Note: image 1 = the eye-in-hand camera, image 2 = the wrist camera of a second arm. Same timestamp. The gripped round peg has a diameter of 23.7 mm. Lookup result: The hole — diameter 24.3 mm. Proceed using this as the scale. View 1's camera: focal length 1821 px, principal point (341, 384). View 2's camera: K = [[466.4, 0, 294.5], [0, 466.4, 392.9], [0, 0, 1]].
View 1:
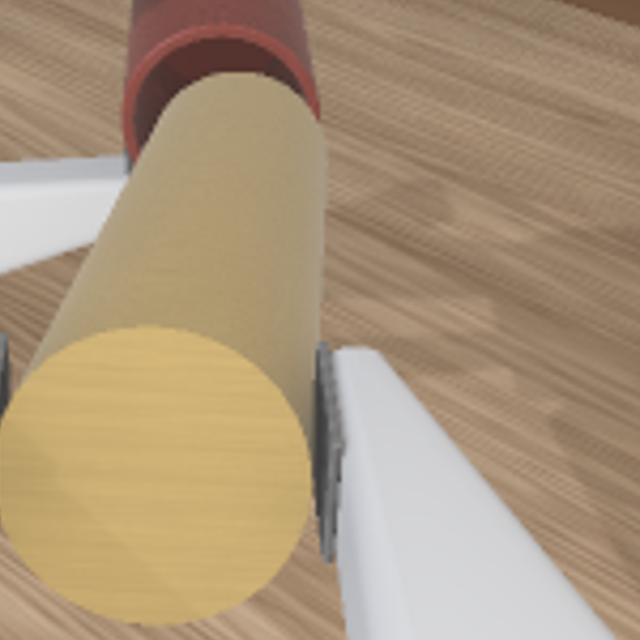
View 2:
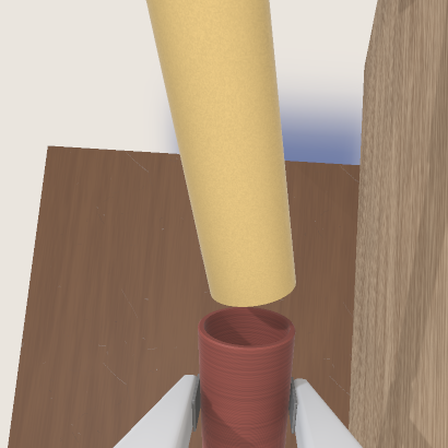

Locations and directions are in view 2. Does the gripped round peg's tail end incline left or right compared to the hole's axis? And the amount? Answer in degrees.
Left, 10°
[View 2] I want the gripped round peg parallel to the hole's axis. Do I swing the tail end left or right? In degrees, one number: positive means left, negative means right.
-10
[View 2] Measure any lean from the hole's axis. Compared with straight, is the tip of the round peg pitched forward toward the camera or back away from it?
The tip is pitched back away from the camera.
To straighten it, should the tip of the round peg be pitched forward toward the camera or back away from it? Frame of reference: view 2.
The tip should be pitched forward toward the camera.
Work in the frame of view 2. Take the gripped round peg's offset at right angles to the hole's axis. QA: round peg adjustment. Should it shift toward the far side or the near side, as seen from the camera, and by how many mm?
Near side, 2.1 mm
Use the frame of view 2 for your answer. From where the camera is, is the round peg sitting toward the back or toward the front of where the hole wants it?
back
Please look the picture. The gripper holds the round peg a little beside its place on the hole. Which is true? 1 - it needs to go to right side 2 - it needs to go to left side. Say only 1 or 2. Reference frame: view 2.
2
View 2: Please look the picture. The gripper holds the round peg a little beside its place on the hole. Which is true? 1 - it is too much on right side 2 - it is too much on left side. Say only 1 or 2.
1
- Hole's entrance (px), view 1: (221, 122)
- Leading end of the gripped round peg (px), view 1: (238, 160)
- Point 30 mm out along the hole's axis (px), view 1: (225, 208)
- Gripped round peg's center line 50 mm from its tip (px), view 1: (212, 256)
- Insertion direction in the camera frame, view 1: [-0.07, -0.48, 0.87]
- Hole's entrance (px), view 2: (247, 325)
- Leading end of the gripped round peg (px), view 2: (253, 286)
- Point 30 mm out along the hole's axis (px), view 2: (250, 215)
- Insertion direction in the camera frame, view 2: [-0.08, 0.83, 0.55]
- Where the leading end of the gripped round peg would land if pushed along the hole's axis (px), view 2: (252, 322)
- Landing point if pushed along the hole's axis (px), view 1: (236, 130)
